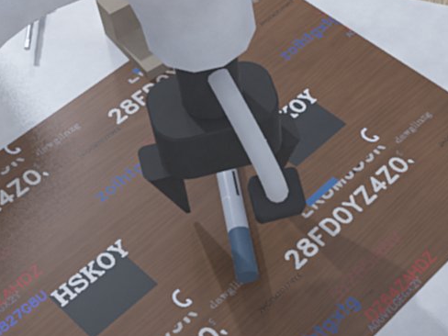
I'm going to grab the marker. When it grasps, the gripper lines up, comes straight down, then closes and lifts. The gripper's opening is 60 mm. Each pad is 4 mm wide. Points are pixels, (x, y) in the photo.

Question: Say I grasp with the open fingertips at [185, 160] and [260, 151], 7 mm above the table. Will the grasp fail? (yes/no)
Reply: no
